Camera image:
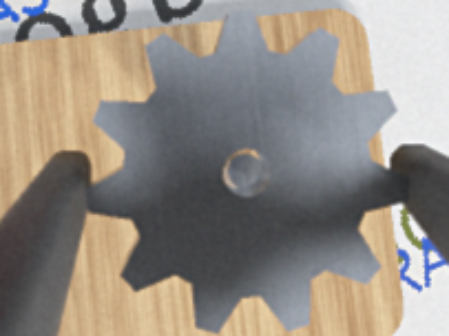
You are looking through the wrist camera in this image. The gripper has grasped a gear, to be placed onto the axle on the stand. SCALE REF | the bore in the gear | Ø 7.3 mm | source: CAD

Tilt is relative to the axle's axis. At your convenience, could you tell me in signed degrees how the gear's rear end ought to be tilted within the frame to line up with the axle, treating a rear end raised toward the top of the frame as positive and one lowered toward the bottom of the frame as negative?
+6°

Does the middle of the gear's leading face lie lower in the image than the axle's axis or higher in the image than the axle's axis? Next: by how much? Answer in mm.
0 mm

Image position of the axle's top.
(245,171)

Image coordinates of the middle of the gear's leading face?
(239,166)

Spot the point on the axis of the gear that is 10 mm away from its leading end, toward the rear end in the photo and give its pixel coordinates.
(244,170)

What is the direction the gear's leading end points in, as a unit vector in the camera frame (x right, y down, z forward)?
[0.01, 0.01, 1.00]

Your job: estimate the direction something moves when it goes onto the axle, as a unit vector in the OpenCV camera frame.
[0.01, 0.12, 0.99]

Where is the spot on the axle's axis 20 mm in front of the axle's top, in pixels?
(255,166)

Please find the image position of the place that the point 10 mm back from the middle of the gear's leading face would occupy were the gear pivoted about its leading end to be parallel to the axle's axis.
(244,164)

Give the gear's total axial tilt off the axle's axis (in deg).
6
